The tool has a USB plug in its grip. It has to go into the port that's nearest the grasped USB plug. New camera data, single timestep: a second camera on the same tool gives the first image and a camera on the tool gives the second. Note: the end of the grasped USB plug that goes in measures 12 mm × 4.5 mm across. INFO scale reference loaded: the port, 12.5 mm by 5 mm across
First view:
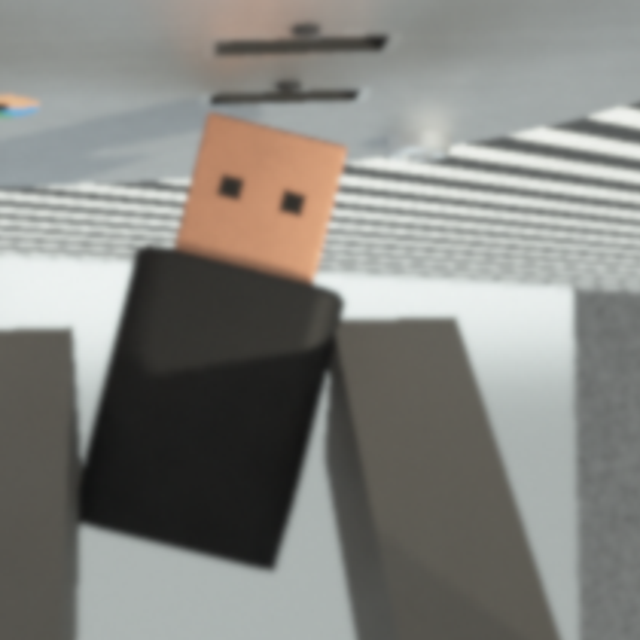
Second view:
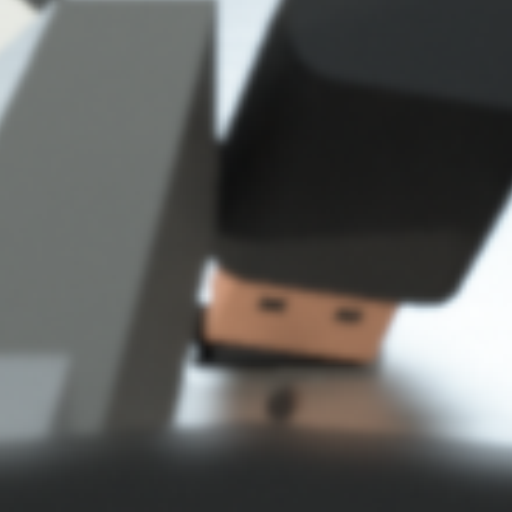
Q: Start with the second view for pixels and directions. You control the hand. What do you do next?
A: Swing the USB plug's tail end 16° left, pivoting on its leading end. Move the USB plug 1 mm left and 1 mm away from the camera. Then guide it straight in.
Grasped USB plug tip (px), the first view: (276,133)
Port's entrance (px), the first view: (284,97)
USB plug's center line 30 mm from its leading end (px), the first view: (189,478)
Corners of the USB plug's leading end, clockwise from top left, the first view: (208,110), (348,146), (341,155), (206,121)
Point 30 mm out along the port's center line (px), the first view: (293,450)
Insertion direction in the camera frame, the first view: [-0.03, -1.00, -0.03]
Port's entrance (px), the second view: (281,334)
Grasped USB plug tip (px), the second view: (291,320)
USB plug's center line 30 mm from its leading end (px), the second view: (407,76)
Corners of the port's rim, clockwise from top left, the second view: (195,302), (370,297), (370,366), (191,371)
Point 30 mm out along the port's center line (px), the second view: (264,85)
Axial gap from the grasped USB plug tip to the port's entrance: 3 mm
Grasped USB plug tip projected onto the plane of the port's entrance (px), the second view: (293,343)
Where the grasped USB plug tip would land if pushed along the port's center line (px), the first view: (275,95)
